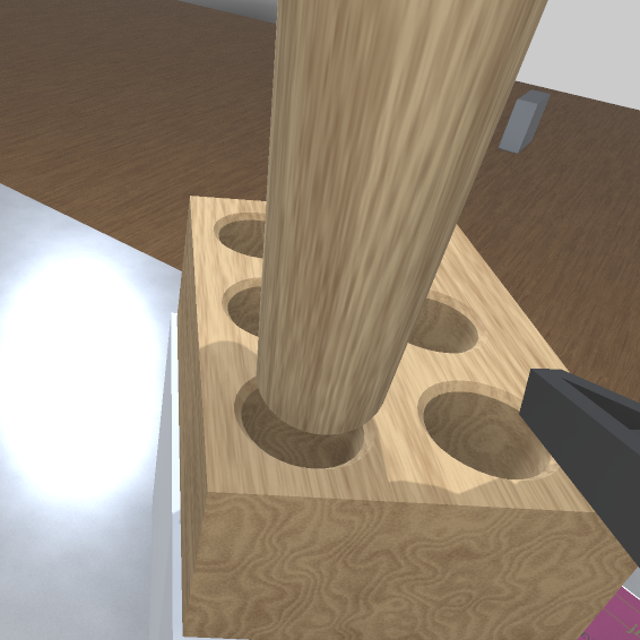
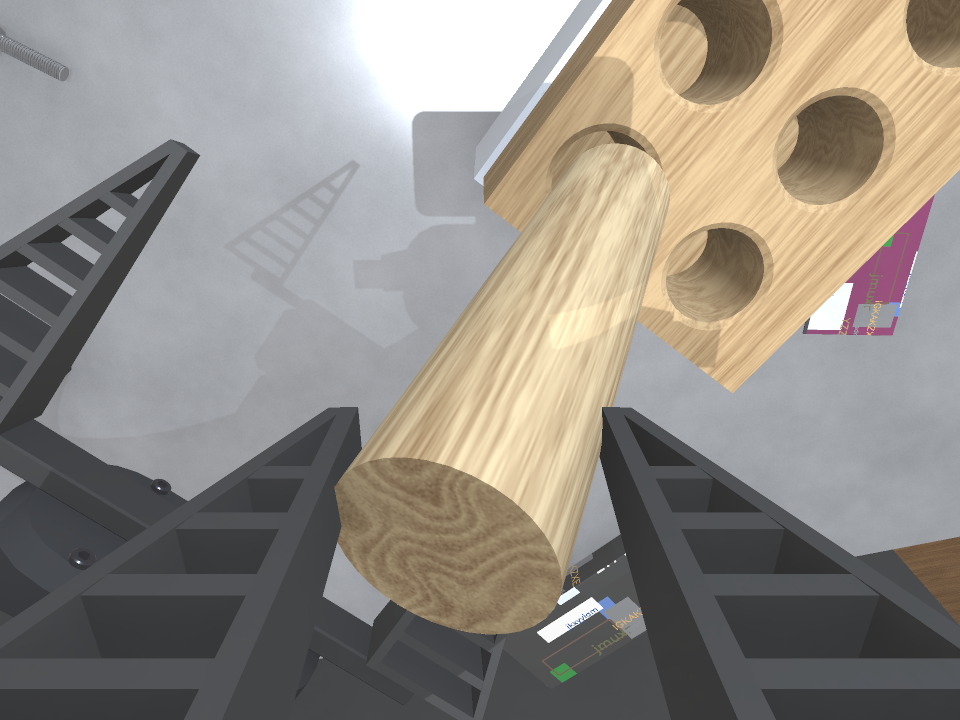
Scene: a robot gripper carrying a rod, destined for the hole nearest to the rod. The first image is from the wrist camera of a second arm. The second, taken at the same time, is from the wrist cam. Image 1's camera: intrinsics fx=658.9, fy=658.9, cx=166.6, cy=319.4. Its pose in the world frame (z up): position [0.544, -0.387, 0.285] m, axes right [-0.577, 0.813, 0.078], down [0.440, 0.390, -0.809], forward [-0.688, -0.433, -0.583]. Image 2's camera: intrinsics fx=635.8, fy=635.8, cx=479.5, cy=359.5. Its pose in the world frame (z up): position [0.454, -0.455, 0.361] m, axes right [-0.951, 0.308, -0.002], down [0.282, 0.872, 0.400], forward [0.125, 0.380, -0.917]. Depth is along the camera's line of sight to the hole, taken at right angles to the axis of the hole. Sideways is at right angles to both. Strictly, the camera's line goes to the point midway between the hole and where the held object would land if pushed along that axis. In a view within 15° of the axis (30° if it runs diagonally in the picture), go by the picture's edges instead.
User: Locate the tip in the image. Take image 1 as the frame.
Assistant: (320, 375)

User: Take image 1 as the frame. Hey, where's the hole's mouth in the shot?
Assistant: (304, 415)

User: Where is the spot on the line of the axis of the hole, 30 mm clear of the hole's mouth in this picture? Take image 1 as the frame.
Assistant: (333, 310)

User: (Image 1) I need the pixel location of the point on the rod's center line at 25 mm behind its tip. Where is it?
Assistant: (335, 310)

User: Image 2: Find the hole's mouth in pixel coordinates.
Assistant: (604, 186)

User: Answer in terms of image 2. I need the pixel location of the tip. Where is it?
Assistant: (613, 199)

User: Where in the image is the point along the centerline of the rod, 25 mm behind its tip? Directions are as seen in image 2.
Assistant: (595, 236)

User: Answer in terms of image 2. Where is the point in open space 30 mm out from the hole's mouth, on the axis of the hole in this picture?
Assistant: (626, 205)

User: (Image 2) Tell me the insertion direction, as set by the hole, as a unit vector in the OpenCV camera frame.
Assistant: [0.00, -0.40, 0.92]

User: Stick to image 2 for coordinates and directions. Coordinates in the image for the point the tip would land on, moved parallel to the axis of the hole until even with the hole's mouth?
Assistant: (604, 191)

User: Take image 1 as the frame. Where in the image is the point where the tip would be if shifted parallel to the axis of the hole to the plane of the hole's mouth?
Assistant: (308, 418)

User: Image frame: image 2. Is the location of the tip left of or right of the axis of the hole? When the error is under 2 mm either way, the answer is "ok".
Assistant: ok

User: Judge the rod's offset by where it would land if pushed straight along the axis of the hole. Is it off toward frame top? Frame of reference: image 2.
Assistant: No

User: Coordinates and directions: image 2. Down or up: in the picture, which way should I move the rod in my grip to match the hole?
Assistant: up

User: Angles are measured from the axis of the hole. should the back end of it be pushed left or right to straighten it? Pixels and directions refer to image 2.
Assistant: right

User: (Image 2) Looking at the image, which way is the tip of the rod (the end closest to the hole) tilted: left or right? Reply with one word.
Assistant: right

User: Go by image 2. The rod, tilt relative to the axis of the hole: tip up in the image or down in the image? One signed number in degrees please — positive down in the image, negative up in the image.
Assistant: -10

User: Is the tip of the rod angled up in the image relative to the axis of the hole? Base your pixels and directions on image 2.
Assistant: yes

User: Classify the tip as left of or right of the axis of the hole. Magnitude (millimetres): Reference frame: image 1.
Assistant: 1.2 mm right

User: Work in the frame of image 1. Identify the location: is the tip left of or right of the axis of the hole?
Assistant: right
